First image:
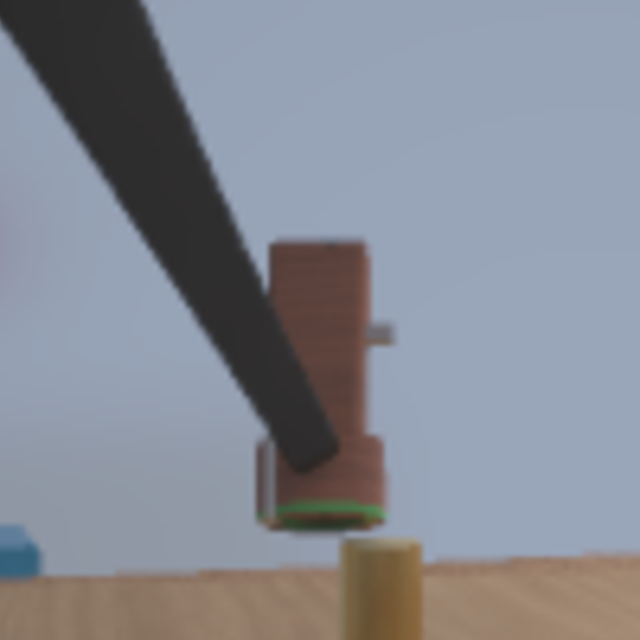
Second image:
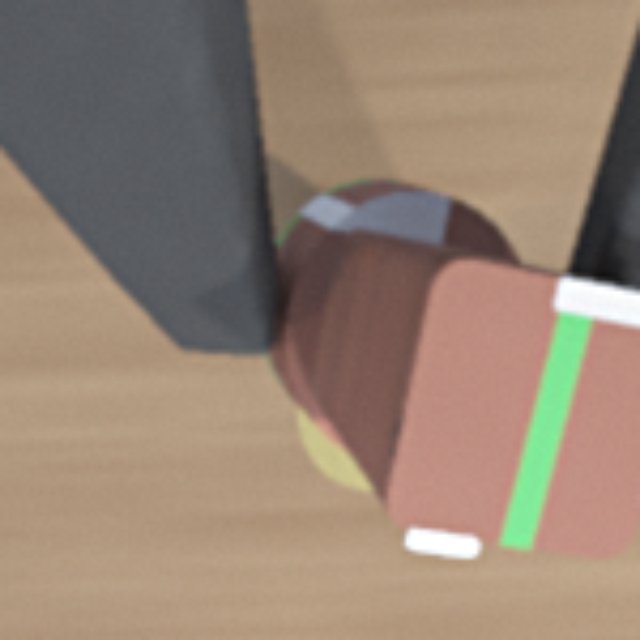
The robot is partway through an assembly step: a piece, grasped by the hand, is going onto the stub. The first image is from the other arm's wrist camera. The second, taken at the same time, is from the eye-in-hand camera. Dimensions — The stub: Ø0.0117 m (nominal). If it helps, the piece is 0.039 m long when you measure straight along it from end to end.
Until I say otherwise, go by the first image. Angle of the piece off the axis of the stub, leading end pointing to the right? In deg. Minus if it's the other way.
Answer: 1
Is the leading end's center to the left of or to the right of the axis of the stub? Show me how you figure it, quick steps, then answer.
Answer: Leading end at (322, 524), stub at (381, 541)
Gap along the axis ≈ 2.5 mm
Pushed straight on, it lands at (322, 542)
Its miss has a component of 59.1 px to the left
Scale that way ≈ 7.07 px/mm
Offset = 59.1 / 7.07 = 8.4 mm
Final answer: left
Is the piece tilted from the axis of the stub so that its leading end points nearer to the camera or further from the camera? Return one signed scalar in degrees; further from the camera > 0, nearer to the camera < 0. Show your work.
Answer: If it were straight, the piece would be seen about 84° from end-on
It's seen about 99° from end-on
Its tail end leans 99 - 84 = 15° further from the camera, so its leading end points nearer to the camera
Final answer: -15
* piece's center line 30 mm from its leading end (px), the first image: (321, 318)
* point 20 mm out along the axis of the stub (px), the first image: (382, 399)
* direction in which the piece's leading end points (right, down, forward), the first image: [0.04, 0.99, -0.17]
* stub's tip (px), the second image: (369, 417)
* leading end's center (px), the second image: (373, 310)
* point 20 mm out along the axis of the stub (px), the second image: (358, 474)
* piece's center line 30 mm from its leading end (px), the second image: (488, 386)
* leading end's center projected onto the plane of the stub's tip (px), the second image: (374, 306)
